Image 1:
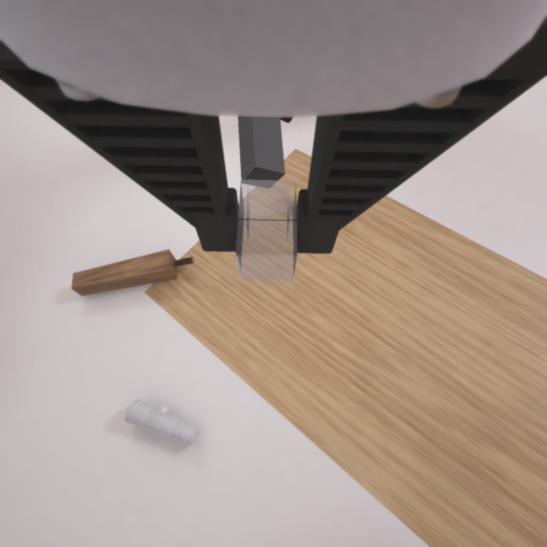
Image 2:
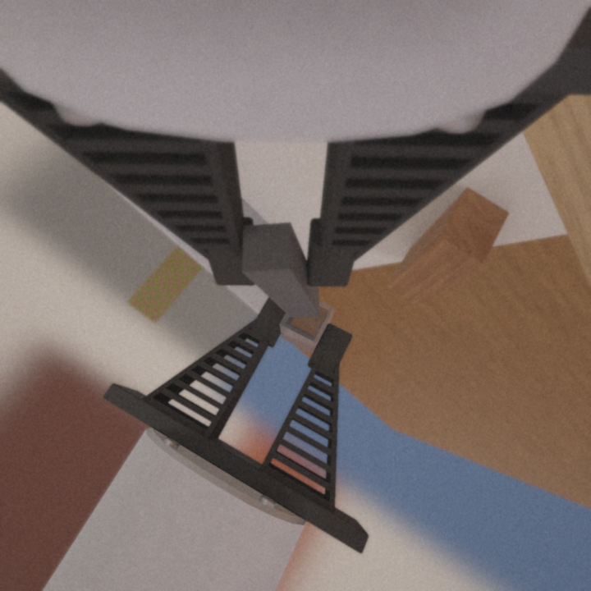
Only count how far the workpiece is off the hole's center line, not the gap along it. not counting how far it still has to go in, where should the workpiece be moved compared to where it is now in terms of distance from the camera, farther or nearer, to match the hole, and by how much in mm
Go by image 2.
nearer, 2.1 mm
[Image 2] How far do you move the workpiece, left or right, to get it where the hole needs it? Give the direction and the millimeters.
1.3 mm right
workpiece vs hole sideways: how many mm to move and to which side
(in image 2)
1.3 mm, right
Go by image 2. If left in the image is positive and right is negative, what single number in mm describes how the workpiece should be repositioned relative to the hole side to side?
-1.3 mm
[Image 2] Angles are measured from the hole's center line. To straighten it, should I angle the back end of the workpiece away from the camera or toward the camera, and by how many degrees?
Away from the camera, 7 degrees
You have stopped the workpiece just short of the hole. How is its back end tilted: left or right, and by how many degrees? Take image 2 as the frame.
Left, 9°
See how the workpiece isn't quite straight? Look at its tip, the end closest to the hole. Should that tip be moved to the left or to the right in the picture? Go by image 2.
Left
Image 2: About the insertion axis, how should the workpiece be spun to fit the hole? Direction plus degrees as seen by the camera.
CW 28°
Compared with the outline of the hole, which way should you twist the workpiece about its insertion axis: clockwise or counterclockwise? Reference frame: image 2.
Twist it clockwise.
